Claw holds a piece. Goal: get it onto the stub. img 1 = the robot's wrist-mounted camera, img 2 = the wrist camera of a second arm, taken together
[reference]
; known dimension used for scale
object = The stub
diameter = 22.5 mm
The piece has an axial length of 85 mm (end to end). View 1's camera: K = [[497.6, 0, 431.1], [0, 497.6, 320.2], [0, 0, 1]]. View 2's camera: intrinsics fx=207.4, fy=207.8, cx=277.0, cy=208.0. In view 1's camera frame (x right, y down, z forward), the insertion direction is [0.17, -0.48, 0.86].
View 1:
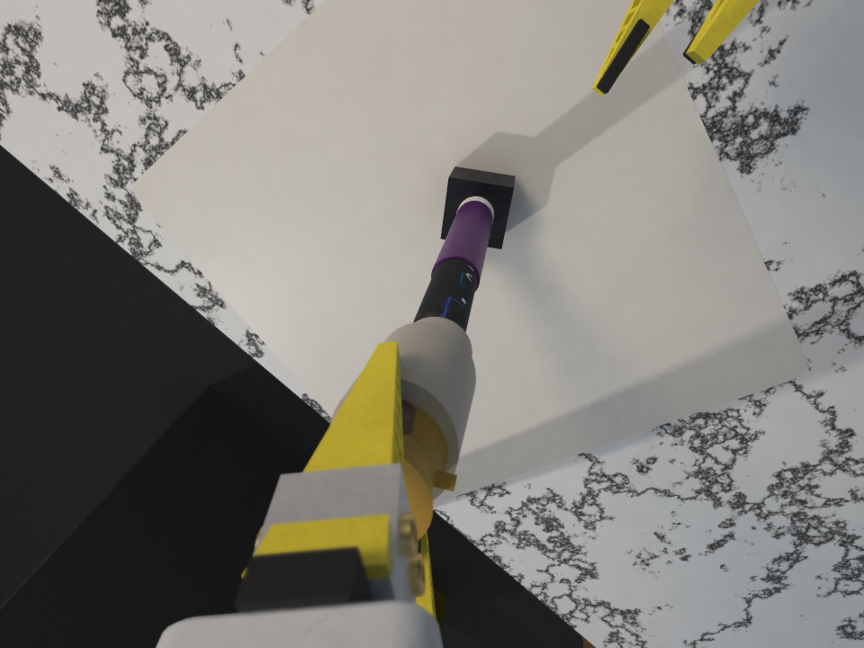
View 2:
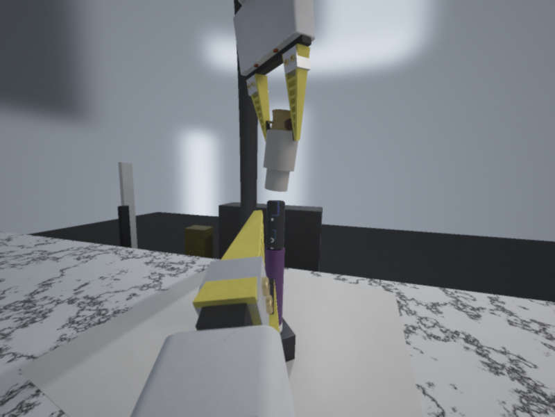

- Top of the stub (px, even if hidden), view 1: (436, 338)
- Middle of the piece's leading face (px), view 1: (436, 350)
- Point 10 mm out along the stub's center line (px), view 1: (432, 351)
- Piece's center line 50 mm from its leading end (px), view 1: (405, 418)
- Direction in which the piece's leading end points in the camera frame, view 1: [0.19, -0.34, 0.92]
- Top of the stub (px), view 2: (276, 200)
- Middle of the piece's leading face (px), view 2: (275, 189)
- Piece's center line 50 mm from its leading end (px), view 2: (281, 145)
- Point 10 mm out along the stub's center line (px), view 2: (276, 192)
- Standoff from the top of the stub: 13.7 mm
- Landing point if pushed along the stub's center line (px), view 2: (275, 201)
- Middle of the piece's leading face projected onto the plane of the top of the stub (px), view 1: (442, 332)
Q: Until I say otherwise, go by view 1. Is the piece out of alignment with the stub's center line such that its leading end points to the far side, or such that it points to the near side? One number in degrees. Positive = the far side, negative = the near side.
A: 8
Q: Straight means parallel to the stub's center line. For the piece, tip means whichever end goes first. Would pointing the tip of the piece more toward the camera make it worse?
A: No
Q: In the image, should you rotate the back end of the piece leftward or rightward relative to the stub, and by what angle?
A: Rightward, 3°
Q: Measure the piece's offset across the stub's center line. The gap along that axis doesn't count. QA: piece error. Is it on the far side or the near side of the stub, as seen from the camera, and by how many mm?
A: Near side, 3.7 mm
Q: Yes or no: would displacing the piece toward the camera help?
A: No
